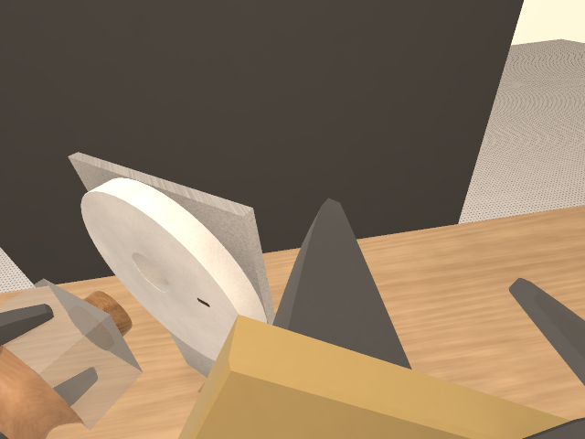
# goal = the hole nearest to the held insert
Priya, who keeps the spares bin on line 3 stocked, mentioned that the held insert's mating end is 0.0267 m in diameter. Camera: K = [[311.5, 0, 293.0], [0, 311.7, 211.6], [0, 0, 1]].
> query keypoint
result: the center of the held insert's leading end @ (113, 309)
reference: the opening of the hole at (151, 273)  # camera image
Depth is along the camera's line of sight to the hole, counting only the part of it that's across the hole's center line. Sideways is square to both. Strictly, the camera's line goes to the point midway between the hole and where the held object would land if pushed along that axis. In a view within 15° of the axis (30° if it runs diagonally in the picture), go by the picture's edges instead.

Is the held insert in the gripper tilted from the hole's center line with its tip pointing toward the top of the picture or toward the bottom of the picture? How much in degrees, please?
0 deg
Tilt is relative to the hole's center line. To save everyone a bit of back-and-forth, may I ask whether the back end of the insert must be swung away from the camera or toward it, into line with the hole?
Away
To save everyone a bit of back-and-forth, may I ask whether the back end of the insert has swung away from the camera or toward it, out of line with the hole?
Toward
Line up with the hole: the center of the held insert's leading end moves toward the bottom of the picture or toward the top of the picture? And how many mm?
Up, 2.2 mm
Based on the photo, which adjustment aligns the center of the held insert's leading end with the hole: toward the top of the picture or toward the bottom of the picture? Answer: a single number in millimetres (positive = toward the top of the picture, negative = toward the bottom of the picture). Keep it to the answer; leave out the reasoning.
2.2
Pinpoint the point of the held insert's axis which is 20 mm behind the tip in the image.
(75, 341)
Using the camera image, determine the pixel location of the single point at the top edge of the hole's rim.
(132, 254)
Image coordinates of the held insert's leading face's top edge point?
(95, 291)
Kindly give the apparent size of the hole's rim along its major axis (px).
53 px
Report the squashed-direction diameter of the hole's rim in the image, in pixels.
16 px
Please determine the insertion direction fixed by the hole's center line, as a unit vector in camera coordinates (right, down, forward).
[0.53, -0.55, 0.65]
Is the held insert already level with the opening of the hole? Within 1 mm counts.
No
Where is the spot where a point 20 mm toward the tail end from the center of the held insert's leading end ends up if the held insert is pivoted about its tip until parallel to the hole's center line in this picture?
(75, 341)
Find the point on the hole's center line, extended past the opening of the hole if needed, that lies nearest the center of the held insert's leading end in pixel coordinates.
(110, 307)
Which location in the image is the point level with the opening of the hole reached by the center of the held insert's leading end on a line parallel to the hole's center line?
(154, 275)
